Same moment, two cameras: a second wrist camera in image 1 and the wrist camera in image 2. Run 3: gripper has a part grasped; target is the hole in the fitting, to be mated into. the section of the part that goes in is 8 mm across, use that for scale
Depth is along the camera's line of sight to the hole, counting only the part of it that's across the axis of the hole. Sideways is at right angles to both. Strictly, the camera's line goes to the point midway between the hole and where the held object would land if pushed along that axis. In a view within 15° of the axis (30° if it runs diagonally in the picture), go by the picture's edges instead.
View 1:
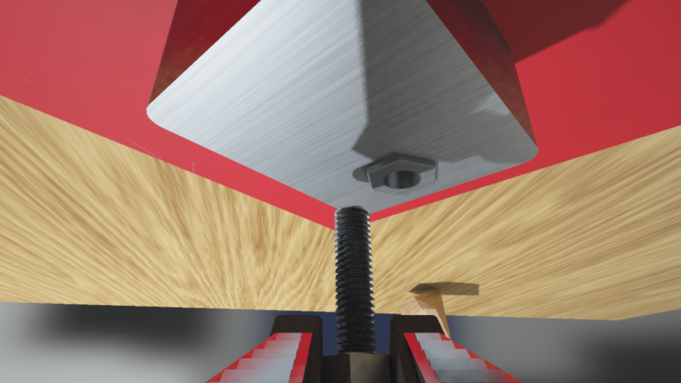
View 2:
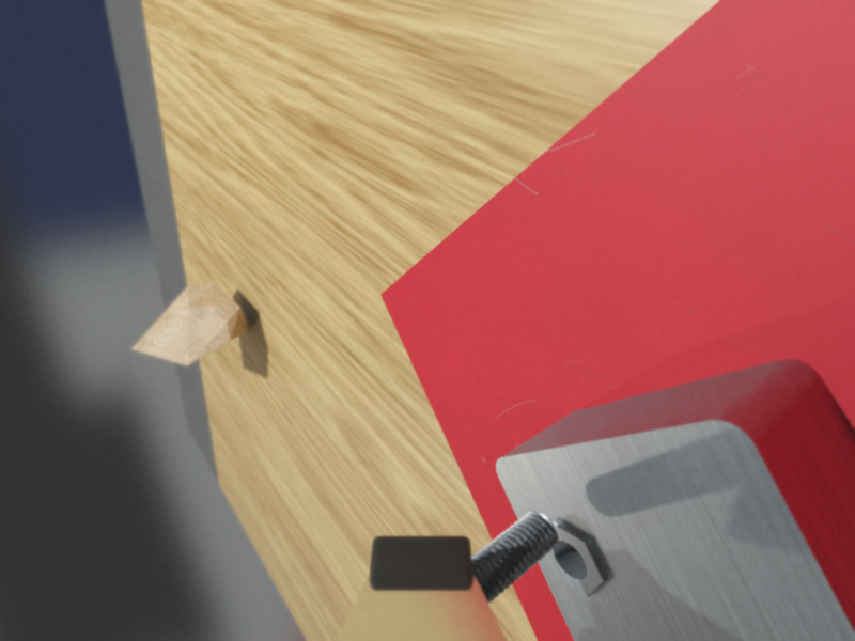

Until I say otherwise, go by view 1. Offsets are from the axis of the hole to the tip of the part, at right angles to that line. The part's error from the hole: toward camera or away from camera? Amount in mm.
Away from camera, 2.0 mm.
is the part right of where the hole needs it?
no
